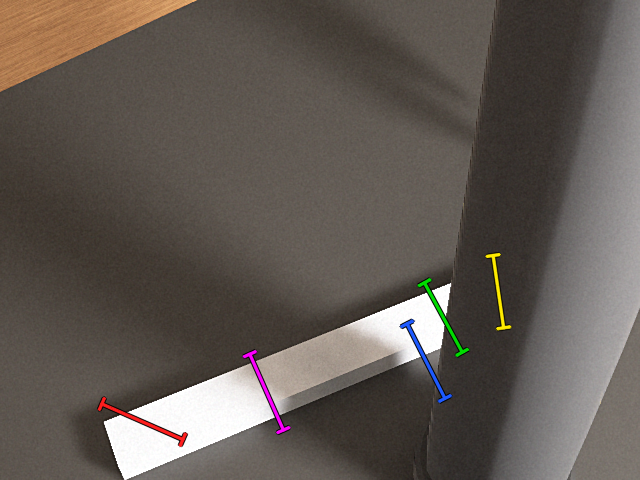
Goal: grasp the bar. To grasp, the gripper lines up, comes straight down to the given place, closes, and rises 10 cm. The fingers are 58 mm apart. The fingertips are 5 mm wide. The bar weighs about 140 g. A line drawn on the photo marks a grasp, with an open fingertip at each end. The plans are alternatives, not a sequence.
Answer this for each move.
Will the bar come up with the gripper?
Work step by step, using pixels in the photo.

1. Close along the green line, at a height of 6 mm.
Open fingertips: (424, 282) and (462, 352)
Way in: clear.
The fingers overlap it by 12 mm from their tips.
Width at the pads: 30 mm
Once gripped, the pads press on it about 5° from head-on.
Weight: about 140 g
Center of mass: (328, 363), 83 mm horizontally from the middle of where it's gripped
The pads can hold that.
Answer: Yes.

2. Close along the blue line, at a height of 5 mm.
Open fingertips: (407, 323) and (444, 398)
Way in: a finger hits the bar at (404, 313).
Answer: No.

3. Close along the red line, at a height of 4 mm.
Open fingertips: (101, 403) and (182, 439)
Way in: a finger hits the bar at (182, 426).
Answer: No.
